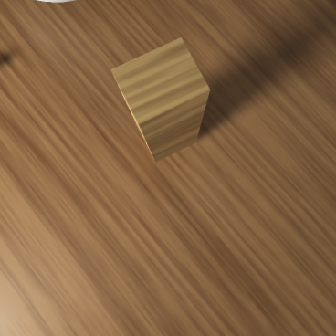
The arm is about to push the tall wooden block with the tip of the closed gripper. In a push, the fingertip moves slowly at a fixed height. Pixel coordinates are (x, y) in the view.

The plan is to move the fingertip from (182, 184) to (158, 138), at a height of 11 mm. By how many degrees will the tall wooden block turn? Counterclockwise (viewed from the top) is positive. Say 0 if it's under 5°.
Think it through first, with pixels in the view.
In the view, it goes mostly up.
The center of mass is at (165, 116). Projected to the push's height, it's at (167, 132).
The push's line passes left of the center of mass.
Pushing up, left of the center of mass, turns it clockwise.
Answer: -38
